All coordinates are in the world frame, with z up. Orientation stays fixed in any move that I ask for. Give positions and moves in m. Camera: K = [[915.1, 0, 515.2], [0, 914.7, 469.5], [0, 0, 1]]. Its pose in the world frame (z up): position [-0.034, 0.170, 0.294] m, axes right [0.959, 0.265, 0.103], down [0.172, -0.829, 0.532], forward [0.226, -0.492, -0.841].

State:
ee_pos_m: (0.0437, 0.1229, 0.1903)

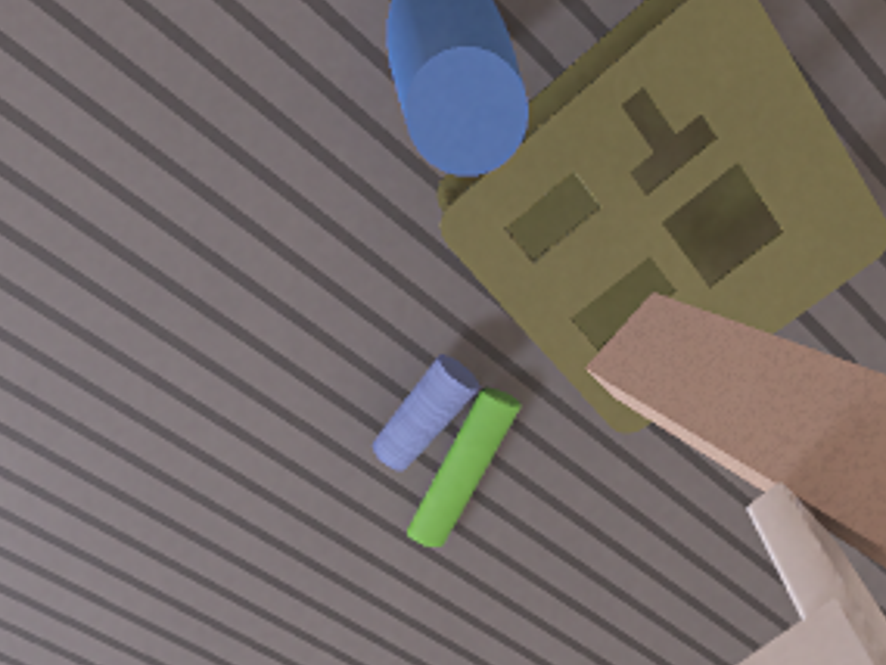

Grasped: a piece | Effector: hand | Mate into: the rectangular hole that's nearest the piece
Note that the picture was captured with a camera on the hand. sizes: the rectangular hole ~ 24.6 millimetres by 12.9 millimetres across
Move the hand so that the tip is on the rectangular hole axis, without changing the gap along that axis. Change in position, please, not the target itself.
(-0.0062, 0.0013, 0.0000)
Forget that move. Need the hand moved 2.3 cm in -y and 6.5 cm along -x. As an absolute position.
(-0.0213, 0.0999, 0.1903)
